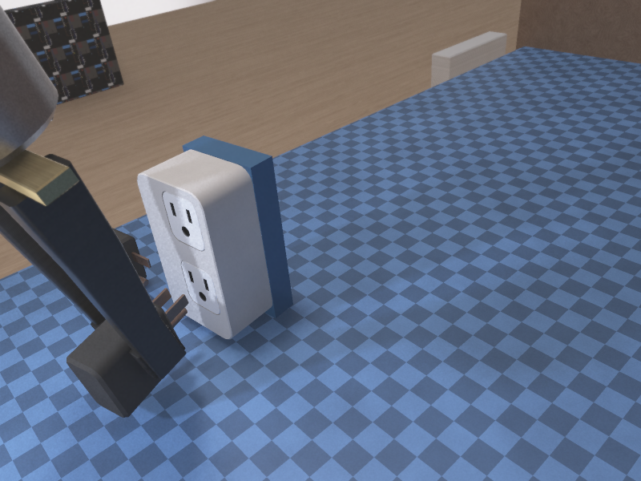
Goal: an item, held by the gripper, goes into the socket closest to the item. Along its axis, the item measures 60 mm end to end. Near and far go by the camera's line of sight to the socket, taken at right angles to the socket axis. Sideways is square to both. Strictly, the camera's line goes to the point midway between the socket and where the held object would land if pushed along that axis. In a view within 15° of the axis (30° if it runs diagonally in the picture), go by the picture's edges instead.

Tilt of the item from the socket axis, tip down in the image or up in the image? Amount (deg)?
11° up
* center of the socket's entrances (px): (200, 288)
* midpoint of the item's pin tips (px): (180, 301)
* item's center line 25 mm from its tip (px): (148, 335)
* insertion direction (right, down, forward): [0.64, -0.48, 0.60]
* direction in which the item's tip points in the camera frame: [0.51, -0.62, 0.59]
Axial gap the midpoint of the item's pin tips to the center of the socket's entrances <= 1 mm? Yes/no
no
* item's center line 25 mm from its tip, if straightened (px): (141, 328)
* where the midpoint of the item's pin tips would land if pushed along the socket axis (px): (200, 288)
